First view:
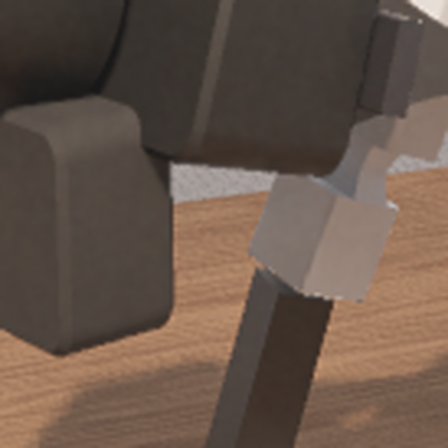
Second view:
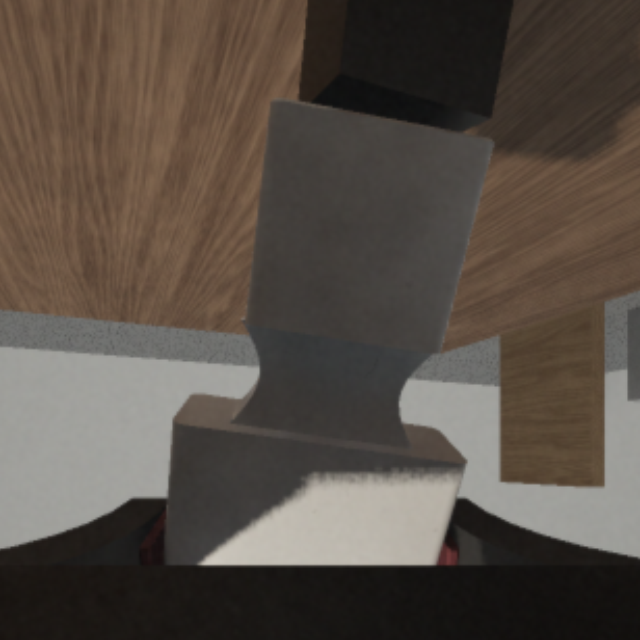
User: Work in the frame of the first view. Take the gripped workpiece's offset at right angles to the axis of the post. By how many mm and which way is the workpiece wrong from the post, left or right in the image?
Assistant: 1.6 mm right
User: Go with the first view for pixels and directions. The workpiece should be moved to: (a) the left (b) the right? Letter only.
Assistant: a
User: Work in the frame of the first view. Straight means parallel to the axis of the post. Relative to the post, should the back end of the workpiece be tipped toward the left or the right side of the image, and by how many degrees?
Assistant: Toward the left side, 5.0 degrees
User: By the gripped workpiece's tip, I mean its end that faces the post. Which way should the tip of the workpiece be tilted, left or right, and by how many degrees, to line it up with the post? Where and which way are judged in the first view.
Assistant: Right, 5.0 degrees
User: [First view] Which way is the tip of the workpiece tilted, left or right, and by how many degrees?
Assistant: Left, 5.0 degrees
